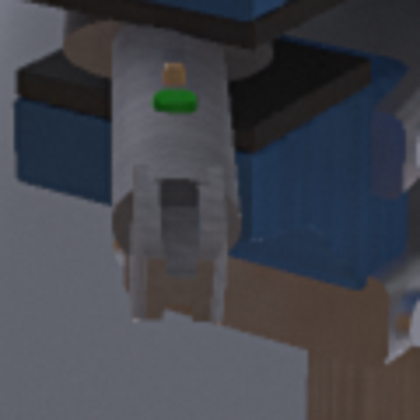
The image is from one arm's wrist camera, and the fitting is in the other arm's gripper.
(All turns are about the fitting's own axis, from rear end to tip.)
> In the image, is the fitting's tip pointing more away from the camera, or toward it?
toward

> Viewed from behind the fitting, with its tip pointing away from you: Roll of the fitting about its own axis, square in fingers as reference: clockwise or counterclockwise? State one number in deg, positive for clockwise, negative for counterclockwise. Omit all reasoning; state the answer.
-4

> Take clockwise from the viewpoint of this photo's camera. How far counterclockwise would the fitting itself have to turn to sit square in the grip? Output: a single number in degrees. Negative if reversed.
4
